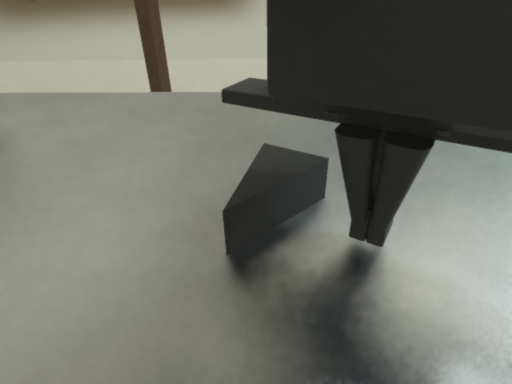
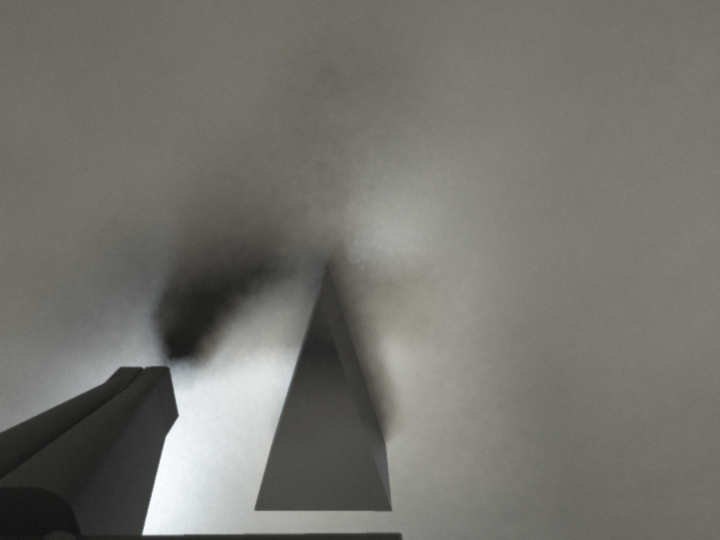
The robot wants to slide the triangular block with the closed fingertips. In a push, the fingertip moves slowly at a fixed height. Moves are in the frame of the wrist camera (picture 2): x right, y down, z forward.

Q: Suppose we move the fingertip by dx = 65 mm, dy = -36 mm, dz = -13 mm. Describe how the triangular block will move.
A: It slides, and turns clockwise by about 25° (seen from above).

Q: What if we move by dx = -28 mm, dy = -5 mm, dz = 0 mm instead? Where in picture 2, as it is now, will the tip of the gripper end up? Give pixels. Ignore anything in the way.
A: (55, 376)

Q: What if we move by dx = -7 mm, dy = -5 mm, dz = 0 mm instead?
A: (127, 373)

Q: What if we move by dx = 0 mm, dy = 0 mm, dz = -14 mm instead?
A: (121, 409)
